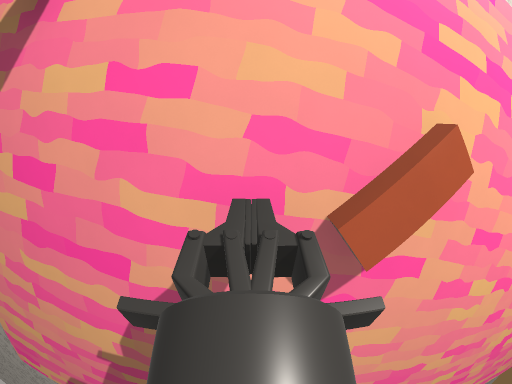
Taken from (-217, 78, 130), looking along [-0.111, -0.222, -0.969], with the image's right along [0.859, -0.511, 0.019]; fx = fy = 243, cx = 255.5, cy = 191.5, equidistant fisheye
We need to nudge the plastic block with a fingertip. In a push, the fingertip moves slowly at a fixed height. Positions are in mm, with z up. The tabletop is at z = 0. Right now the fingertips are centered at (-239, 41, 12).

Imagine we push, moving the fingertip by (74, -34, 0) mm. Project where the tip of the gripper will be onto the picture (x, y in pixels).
(392, 198)

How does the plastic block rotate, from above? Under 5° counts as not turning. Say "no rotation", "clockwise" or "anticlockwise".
anticlockwise

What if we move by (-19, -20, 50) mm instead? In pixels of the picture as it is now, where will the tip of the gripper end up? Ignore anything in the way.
(235, 325)

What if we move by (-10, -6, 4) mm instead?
(240, 236)

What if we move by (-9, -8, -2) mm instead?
(243, 234)
